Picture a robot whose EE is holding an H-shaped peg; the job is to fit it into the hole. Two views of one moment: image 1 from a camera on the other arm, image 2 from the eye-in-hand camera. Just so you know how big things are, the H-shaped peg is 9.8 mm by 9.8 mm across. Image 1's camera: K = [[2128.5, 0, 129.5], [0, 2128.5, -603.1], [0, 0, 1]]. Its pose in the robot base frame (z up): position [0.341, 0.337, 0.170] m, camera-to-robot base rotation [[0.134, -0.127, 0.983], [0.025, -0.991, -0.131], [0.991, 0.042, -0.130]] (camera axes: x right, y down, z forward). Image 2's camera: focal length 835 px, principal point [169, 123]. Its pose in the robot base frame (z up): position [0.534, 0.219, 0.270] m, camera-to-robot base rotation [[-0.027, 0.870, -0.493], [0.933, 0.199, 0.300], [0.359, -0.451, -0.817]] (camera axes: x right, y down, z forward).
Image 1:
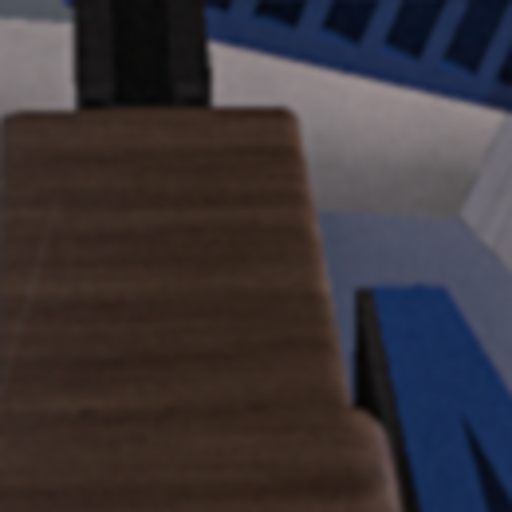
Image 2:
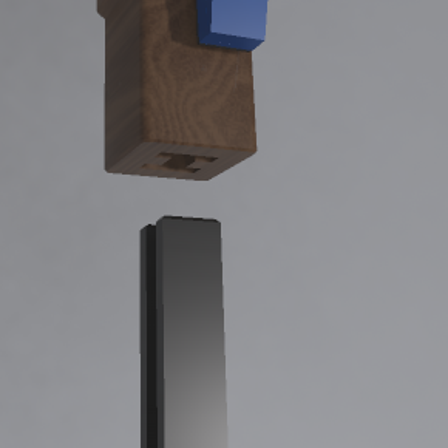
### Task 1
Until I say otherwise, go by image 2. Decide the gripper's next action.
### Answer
It's lined up and straight, so push it straight in.

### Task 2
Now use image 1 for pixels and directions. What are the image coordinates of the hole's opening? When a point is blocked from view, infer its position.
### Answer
[148, 238]

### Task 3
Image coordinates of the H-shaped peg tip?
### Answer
[144, 151]

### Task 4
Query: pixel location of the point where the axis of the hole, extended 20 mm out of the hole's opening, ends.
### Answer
[138, 72]

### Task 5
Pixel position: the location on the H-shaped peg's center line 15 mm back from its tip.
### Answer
[137, 39]

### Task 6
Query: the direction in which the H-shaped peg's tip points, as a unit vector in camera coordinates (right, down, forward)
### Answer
[0.03, 0.24, -0.97]

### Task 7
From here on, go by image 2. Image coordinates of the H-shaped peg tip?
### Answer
[179, 222]

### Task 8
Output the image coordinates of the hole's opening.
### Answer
[178, 163]

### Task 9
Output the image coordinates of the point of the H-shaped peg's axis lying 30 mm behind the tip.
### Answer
[182, 421]

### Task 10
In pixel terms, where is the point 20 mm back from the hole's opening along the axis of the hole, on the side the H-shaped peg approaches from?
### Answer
[181, 286]

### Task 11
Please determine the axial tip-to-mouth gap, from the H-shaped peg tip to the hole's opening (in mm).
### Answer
9.9 mm

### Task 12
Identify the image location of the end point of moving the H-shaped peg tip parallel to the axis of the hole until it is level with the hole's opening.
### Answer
[178, 162]

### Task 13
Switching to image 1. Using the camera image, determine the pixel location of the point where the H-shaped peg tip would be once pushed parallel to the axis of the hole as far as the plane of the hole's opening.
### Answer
[149, 239]
